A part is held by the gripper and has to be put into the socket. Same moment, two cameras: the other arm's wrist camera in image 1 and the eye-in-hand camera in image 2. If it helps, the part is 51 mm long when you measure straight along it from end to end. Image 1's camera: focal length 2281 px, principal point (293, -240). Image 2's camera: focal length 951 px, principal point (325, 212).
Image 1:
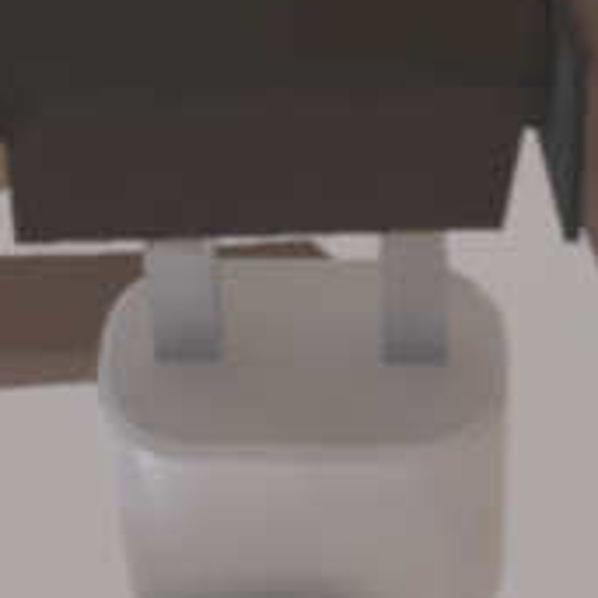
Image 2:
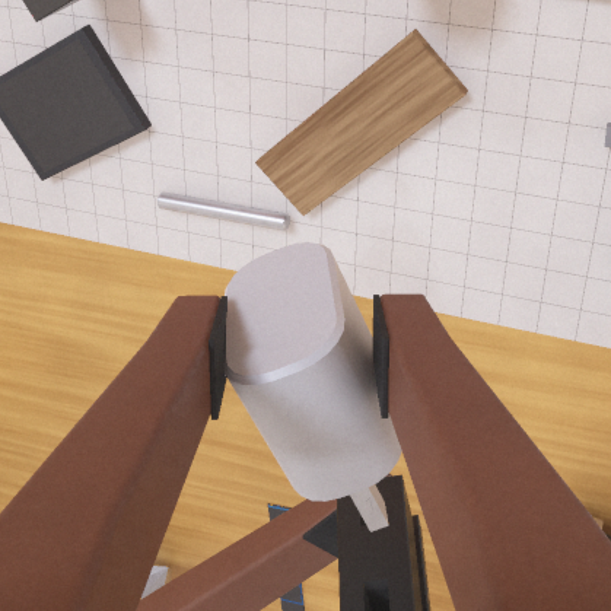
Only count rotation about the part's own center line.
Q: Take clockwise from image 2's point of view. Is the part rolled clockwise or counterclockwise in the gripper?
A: counterclockwise
